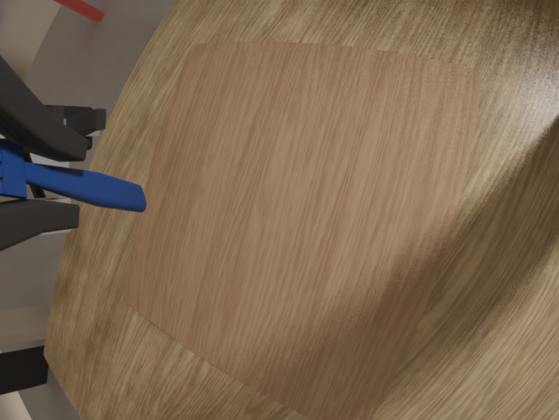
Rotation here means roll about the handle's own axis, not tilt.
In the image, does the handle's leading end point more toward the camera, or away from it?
Away
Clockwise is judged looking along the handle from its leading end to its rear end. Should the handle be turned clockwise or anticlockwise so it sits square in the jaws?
Anticlockwise
